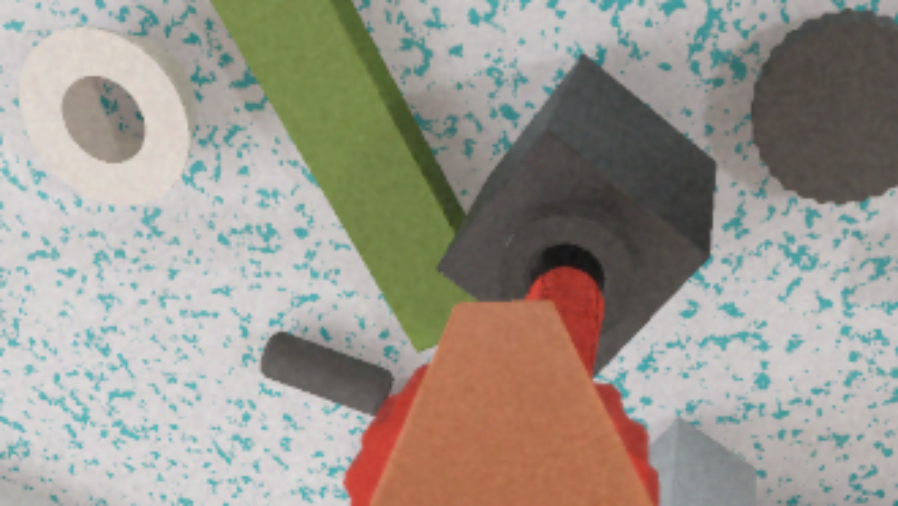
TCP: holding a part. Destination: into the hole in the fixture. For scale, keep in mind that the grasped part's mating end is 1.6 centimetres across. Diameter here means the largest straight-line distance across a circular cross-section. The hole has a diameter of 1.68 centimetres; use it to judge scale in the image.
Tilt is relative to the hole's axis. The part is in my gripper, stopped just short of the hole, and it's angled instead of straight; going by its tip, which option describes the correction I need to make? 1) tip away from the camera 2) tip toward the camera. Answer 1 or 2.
2
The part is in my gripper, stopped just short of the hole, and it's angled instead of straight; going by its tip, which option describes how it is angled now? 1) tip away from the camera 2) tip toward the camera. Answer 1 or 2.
1
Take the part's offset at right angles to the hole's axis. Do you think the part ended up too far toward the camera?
Yes
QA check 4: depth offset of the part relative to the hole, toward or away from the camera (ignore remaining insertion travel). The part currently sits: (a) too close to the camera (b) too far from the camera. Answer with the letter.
a
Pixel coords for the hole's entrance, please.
(566, 281)
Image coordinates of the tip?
(565, 304)
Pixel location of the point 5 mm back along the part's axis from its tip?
(563, 310)
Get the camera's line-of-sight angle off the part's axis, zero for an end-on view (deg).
16°
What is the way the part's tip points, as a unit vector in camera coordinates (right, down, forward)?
[0.13, -0.36, 0.93]
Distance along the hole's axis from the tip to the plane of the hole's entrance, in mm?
22 mm
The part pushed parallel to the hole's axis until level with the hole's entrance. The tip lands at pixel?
(579, 260)
